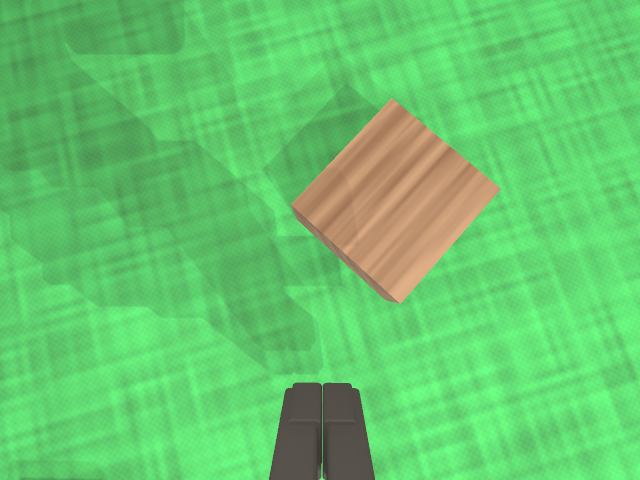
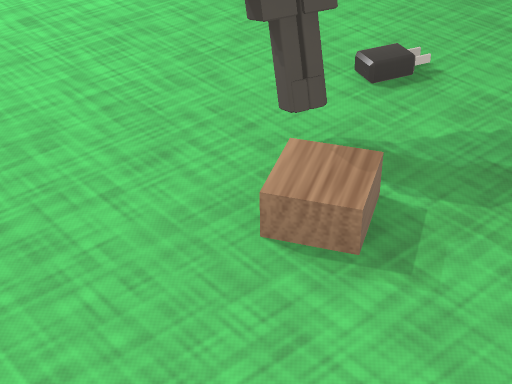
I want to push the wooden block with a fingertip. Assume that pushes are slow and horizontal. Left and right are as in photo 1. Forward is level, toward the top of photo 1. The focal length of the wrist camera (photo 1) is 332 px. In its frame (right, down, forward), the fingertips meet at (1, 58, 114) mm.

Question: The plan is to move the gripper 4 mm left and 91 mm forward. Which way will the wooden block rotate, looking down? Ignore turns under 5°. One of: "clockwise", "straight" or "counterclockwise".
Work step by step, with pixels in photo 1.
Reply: The push goes from (322, 408) to (310, 155).
In photo 1, it goes mostly up.
The center of mass is at (388, 205). Projected to the push's height, it's at (393, 199).
The push's line passes left of the center of mass.
Pushing up, left of the center of mass, turns it clockwise.
Answer: clockwise
